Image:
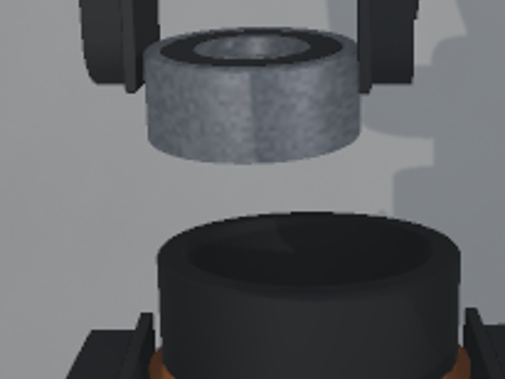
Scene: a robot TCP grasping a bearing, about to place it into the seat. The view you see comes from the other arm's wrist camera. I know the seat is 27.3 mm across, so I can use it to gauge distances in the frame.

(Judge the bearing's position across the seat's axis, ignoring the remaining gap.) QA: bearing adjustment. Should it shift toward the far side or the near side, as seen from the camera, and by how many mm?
Near side, 19.8 mm
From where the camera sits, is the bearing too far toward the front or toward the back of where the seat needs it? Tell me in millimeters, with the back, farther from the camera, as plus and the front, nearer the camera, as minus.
+19.8 mm
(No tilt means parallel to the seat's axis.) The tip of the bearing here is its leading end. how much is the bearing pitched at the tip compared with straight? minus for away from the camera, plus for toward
-7°
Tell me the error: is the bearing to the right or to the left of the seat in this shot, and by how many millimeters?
To the left, 6.2 millimeters
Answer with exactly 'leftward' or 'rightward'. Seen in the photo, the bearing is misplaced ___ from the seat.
leftward
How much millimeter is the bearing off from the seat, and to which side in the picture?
6.2 mm to the left
